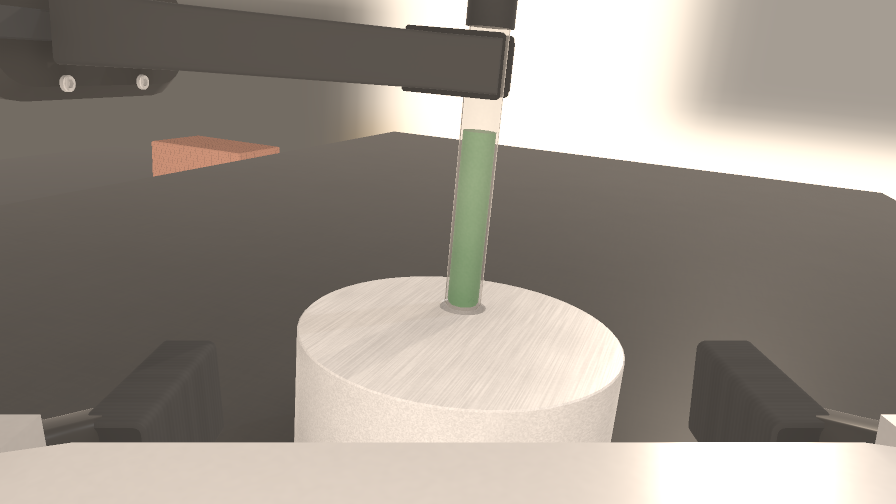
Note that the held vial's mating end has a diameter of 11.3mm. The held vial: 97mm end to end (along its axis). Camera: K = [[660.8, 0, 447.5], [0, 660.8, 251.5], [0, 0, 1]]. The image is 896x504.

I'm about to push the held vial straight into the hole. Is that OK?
Yes. It's lined up and straight, so push it straight in.

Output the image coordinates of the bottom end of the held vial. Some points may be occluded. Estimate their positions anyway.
[462, 304]

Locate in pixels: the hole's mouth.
[462, 306]

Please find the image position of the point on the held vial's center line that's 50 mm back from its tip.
[478, 143]

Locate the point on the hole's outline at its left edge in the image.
[440, 303]

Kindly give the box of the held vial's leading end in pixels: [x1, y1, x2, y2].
[446, 299, 478, 311]

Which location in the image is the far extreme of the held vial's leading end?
[463, 299]

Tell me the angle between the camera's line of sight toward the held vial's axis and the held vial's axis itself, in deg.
69°

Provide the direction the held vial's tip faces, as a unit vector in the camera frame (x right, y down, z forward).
[-0.09, 0.96, 0.28]

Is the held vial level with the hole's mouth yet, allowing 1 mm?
Yes

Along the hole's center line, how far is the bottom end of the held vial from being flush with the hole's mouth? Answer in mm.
0.4 mm

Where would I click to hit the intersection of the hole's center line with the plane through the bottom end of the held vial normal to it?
[462, 304]

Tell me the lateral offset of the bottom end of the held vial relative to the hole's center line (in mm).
0.0 mm
